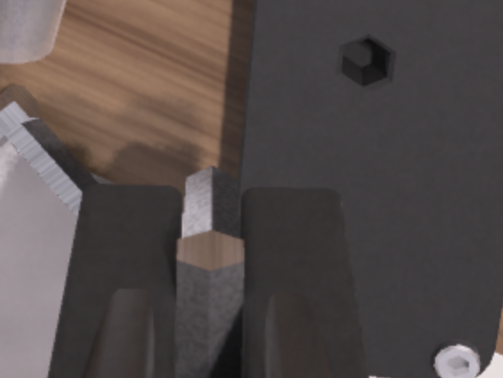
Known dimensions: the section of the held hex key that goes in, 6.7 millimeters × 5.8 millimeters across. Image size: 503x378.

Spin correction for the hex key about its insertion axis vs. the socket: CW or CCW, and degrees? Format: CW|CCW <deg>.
CW 3
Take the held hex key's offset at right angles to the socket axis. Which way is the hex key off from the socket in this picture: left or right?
left
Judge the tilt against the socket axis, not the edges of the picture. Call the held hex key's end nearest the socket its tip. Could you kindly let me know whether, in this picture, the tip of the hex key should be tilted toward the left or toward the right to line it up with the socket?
The tip should be tilted toward the right.
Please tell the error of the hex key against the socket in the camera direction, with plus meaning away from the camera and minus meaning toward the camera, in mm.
+3 mm
